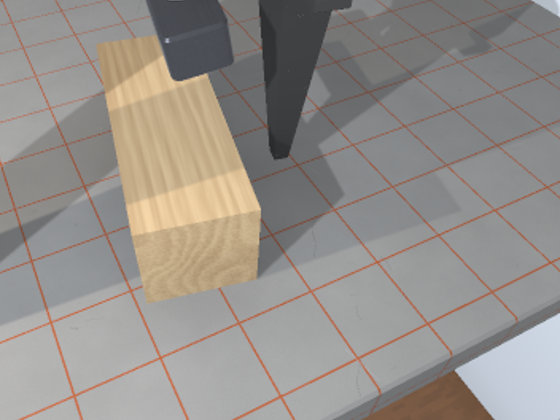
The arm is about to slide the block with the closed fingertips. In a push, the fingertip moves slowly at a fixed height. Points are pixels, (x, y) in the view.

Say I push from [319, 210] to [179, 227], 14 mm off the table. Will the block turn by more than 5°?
Yes.
